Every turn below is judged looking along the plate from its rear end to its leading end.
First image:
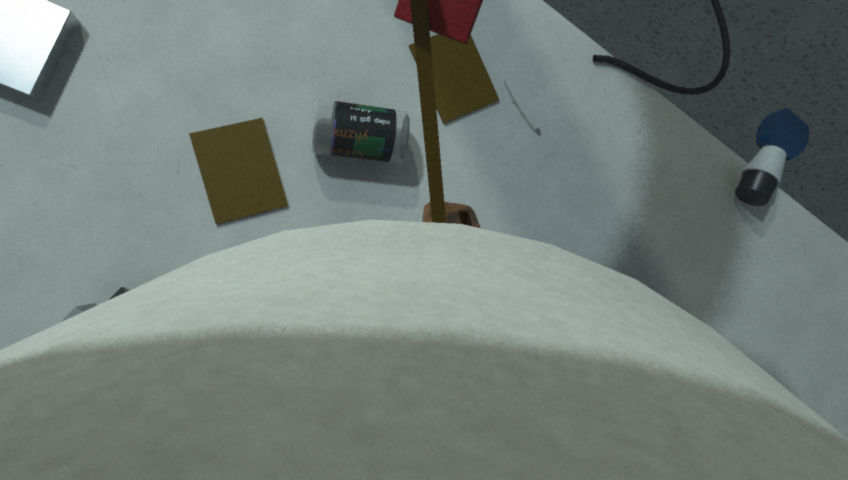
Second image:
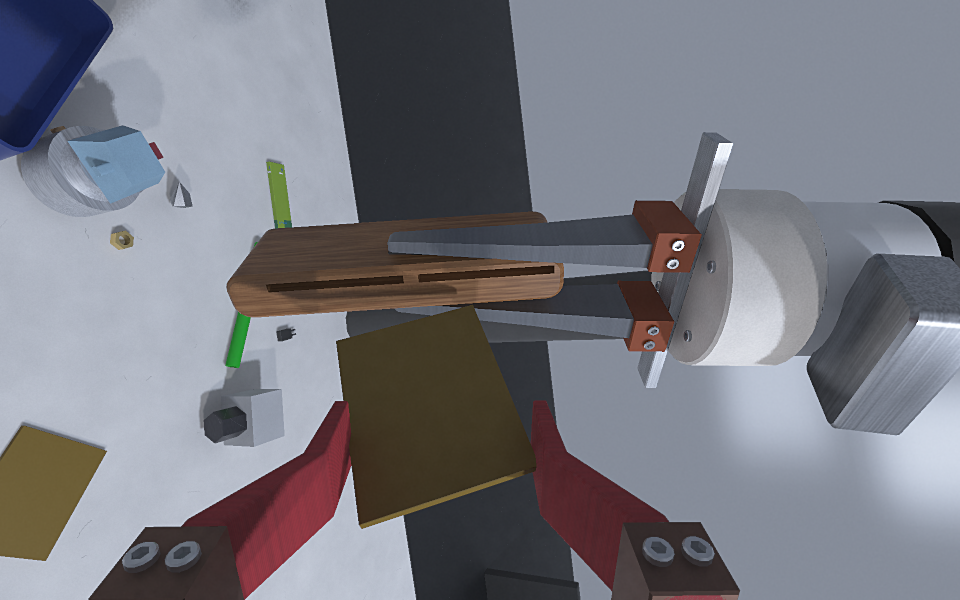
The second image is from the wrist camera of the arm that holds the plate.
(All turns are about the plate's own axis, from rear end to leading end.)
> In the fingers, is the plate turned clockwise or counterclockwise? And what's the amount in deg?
4° counterclockwise
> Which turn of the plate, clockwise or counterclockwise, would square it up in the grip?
clockwise
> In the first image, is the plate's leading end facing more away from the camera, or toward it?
away
